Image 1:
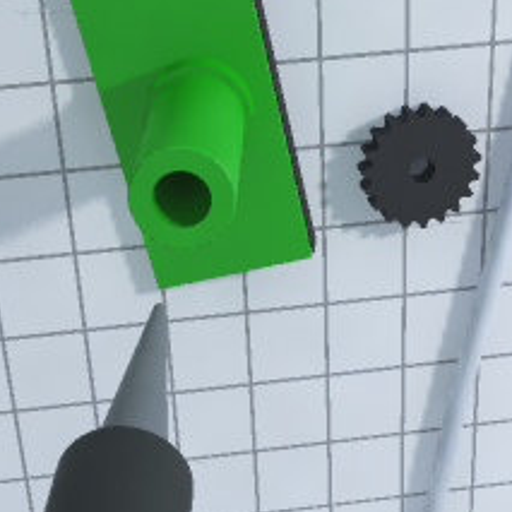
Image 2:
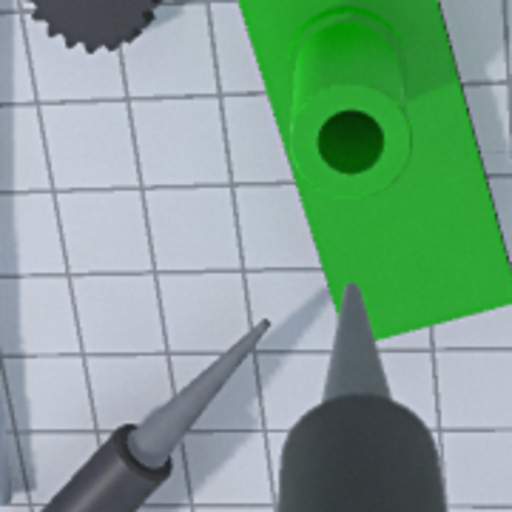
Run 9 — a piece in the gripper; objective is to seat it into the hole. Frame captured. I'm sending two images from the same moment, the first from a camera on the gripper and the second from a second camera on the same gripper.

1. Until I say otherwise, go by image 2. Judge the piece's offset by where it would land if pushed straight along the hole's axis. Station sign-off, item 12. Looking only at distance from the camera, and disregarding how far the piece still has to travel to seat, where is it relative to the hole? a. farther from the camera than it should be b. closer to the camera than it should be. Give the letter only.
a

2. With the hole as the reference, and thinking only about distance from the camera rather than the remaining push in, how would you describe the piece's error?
Further from the camera than the target

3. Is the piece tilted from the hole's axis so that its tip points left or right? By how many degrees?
0°

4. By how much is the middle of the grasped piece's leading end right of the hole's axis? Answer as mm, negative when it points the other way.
-1.0

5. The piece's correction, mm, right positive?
1.0 mm

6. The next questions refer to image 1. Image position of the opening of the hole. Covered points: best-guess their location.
(181, 199)

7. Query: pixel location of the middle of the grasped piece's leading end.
(159, 309)

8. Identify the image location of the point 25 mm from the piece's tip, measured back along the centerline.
(144, 383)

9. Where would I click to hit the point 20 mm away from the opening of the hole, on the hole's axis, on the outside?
(174, 237)

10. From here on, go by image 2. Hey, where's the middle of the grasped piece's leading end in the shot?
(352, 290)

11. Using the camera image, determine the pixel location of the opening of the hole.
(351, 142)

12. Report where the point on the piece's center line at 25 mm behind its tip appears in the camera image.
(355, 363)

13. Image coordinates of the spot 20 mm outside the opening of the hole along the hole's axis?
(353, 175)

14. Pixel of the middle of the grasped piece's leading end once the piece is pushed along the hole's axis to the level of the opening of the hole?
(346, 164)

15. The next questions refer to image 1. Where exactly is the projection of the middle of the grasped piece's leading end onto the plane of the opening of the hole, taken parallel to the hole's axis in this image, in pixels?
(185, 179)
